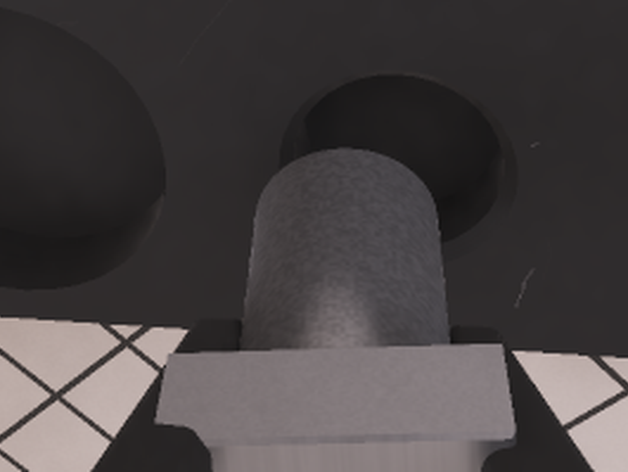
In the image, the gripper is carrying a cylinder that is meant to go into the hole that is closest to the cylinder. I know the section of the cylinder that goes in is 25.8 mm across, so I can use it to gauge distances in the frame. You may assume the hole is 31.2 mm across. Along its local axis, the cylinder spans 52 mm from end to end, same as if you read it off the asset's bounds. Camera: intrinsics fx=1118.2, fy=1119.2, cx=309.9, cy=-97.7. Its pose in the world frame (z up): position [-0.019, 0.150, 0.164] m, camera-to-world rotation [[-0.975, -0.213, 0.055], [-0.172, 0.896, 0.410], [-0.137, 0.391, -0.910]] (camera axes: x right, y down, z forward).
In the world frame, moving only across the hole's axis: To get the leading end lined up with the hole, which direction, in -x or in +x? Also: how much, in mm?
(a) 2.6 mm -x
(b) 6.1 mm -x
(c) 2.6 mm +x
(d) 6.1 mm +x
b
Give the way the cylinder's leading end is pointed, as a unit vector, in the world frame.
[0.11, -0.01, -0.99]
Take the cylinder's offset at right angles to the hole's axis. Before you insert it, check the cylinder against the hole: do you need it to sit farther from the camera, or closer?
Closer
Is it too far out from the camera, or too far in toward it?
Too far out from the camera, 3.1 mm.
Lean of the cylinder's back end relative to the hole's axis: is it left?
No
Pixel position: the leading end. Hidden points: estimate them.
(346,213)
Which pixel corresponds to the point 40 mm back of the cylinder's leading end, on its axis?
(344,456)
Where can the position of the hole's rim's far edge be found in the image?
(384,255)
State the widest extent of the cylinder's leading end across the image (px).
152 px
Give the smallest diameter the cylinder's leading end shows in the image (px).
120 px
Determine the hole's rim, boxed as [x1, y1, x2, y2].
[292, 82, 503, 257]
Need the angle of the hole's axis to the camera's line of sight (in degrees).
37 degrees
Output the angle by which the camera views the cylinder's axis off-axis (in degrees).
40 degrees
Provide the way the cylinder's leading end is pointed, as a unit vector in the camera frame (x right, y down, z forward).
[0.03, -0.42, 0.91]
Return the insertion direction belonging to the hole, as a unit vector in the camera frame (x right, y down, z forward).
[0.14, -0.39, 0.91]
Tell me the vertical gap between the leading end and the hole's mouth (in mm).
7.0 mm
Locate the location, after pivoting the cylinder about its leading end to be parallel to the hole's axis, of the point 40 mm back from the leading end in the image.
(307,446)
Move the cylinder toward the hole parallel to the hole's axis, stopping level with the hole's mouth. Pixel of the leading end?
(351,183)
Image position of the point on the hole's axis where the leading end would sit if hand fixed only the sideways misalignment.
(393,202)
